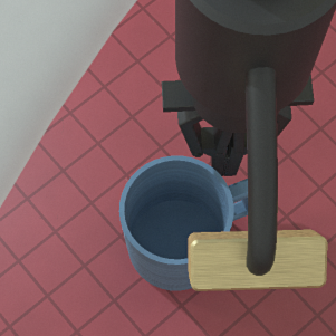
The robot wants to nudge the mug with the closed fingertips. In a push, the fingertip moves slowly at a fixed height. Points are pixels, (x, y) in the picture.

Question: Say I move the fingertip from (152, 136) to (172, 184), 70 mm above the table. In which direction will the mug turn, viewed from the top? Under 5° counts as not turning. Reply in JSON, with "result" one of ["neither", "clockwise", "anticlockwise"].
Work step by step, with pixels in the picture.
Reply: In the picture, it goes mostly down.
The center of mass is at (183, 227). Projected to the push's height, it's at (184, 212).
The push's line passes through the center of mass.
Pushing down, through the center of mass, slides it with almost no turn.
Answer: {"result": "neither"}
